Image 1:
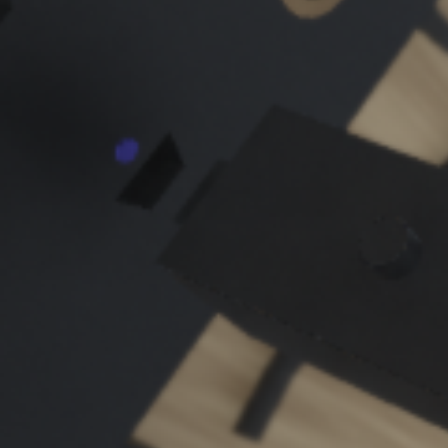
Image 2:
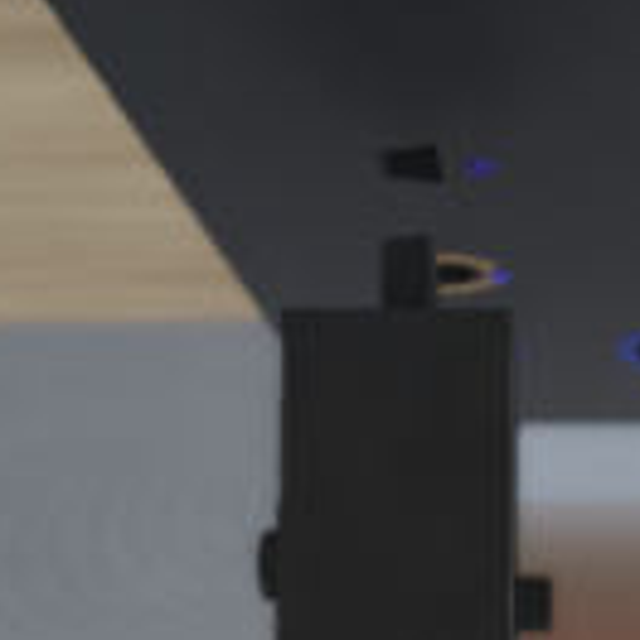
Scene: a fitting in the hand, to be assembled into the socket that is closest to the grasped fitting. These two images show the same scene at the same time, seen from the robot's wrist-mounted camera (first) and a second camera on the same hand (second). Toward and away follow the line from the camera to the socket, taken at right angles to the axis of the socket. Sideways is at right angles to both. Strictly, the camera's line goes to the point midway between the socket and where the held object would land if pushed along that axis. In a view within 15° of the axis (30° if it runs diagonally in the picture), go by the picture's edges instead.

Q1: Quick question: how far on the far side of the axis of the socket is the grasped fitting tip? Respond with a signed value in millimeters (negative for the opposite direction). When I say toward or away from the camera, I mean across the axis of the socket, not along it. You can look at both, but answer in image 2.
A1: 0
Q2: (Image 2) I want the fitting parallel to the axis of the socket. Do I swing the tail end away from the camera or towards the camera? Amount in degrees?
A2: 0°
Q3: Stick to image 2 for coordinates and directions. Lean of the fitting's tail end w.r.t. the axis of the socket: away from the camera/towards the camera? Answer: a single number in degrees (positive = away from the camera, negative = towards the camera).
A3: 0
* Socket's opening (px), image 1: (155, 176)
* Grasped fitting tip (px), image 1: (205, 198)
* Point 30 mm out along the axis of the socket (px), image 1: (415, 288)
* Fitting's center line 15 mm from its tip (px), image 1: (334, 253)
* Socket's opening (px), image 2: (411, 164)
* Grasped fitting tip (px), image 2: (410, 248)
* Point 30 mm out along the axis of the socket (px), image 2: (405, 575)
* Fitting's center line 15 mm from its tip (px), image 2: (407, 453)
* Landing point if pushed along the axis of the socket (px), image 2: (411, 164)
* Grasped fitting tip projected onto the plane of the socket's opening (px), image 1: (155, 176)
